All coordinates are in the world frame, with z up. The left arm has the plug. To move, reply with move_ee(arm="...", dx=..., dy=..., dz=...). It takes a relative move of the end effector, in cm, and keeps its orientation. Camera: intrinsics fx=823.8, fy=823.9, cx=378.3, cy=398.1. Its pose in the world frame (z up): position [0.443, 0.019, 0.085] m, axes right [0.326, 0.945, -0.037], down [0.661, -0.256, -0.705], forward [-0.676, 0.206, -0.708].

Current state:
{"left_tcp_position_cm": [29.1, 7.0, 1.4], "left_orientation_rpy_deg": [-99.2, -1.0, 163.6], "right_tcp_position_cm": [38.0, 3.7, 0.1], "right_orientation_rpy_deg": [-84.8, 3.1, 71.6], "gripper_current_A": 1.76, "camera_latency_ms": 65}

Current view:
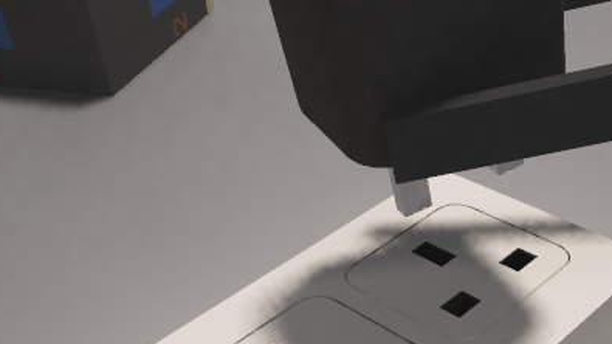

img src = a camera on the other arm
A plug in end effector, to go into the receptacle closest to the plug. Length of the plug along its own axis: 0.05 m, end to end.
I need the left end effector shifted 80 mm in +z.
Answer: move_ee(arm="left", dx=0.0, dy=0.0, dz=8.0)
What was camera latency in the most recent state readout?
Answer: 65 ms
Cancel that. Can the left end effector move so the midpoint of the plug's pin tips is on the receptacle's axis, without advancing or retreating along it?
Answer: move_ee(arm="left", dx=0.2, dy=0.4, dz=0.0)
